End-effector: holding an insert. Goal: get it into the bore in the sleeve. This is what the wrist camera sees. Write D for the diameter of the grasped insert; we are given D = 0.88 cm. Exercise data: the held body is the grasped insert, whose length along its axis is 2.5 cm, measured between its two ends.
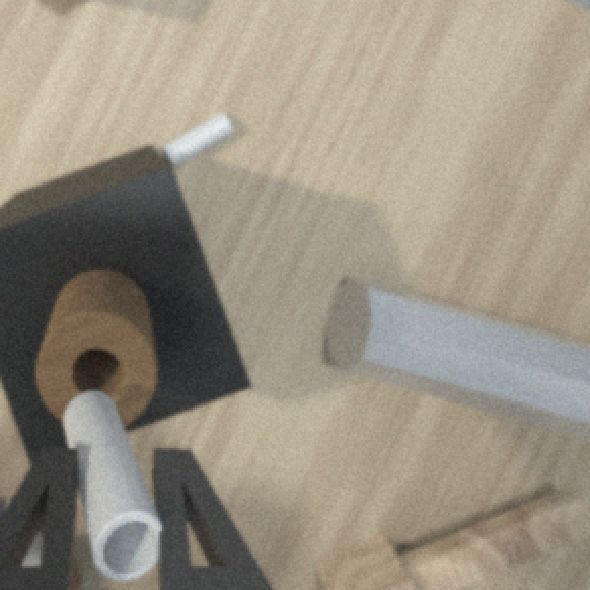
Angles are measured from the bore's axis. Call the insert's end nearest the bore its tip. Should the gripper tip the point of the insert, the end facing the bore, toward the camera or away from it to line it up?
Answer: Away from it
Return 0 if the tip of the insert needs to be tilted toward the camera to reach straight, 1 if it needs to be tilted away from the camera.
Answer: 1
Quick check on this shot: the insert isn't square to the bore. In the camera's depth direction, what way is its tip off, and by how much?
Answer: Toward the camera, 3°
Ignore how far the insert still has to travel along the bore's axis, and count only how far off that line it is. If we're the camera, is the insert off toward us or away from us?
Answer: away from us
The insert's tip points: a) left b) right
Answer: a
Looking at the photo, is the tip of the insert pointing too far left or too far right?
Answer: It's pointing too far left.
